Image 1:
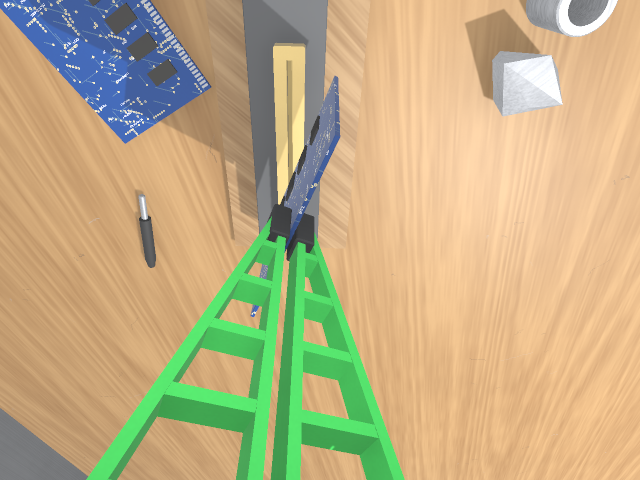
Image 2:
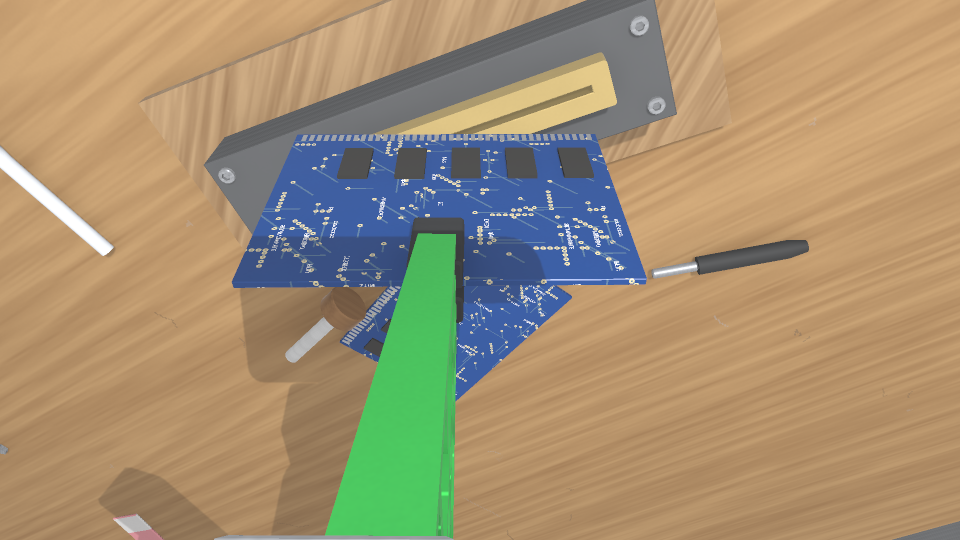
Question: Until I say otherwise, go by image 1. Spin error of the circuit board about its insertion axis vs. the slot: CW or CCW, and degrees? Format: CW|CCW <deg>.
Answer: CW 20.8
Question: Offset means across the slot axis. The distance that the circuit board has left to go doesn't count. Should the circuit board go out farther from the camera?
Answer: Yes
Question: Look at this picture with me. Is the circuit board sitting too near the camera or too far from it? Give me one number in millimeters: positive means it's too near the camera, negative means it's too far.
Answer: +0.7 mm
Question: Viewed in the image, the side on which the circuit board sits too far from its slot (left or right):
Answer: Right
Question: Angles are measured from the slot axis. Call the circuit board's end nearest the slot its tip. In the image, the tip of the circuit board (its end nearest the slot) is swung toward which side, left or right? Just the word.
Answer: right
